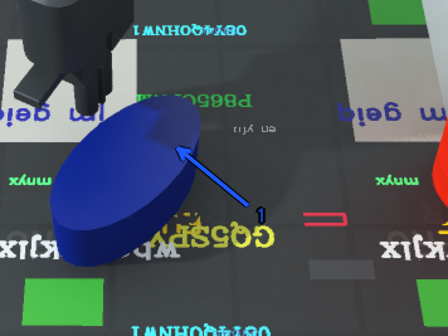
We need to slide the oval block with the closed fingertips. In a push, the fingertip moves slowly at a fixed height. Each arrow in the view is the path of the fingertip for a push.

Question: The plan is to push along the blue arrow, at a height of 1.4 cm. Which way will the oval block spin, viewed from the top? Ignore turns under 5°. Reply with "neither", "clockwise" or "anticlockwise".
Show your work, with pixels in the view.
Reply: The push goes from (247, 204) to (178, 148).
In the view, it goes mostly left.
The center of mass is at (127, 180).
The push's line passes above the center of mass.
Pushing left, above the center of mass, turns it counterclockwise.
Answer: anticlockwise
